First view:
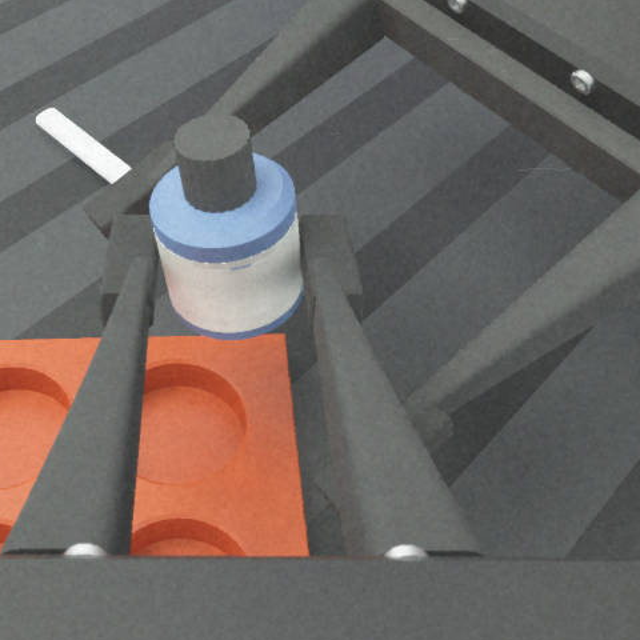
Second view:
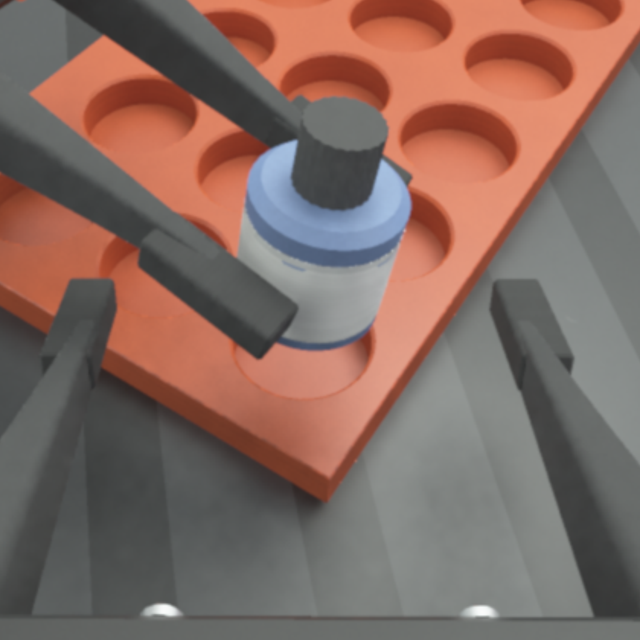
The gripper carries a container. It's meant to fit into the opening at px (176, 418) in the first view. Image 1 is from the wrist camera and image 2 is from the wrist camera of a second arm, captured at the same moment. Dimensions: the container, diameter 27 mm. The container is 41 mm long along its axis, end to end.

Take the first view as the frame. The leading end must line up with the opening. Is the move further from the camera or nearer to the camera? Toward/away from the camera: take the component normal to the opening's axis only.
nearer
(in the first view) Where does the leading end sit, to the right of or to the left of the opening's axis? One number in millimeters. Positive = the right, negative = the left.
13.1
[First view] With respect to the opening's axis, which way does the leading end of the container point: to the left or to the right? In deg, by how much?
8° right
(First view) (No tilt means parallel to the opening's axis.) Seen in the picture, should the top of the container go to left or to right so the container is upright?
right
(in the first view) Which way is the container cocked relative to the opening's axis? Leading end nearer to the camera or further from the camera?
nearer
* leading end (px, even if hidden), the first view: [237, 295]
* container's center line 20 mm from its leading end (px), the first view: [225, 224]
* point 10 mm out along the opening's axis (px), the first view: [175, 393]
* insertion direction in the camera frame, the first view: [0.00, 0.69, 0.72]
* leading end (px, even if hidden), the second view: [304, 300]
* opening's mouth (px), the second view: [302, 336]
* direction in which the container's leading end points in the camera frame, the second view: [-0.13, 0.67, 0.73]
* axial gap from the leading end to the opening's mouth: 33.3 mm
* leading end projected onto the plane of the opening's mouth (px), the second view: [299, 395]
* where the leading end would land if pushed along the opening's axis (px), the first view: [234, 387]
